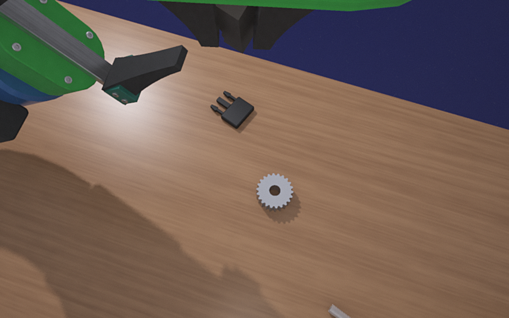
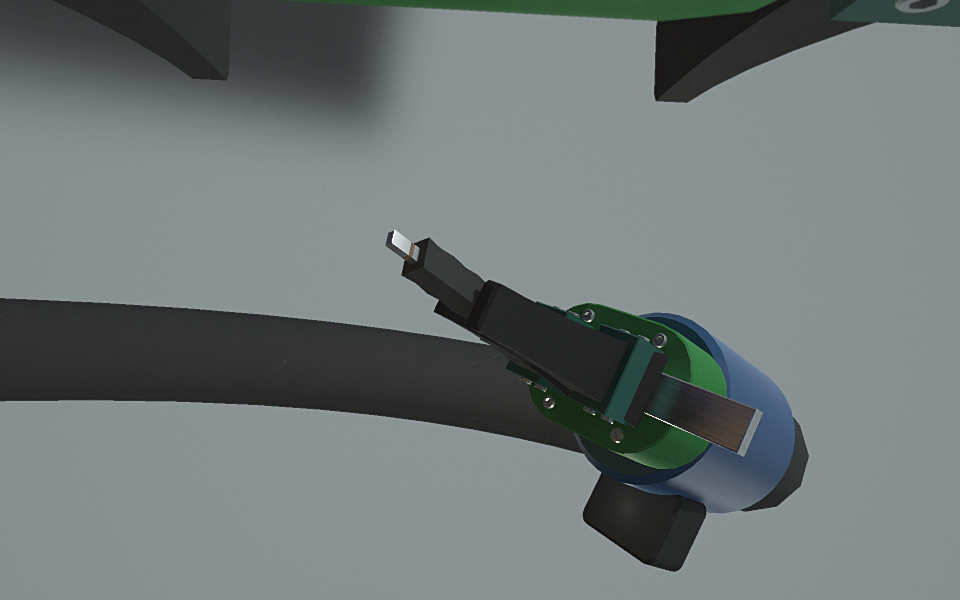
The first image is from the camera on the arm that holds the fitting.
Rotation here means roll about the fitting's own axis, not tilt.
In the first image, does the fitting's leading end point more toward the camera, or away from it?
Away

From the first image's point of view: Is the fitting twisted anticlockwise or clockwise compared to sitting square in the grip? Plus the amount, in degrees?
30° clockwise

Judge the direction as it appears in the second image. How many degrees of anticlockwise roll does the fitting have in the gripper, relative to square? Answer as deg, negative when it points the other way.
30
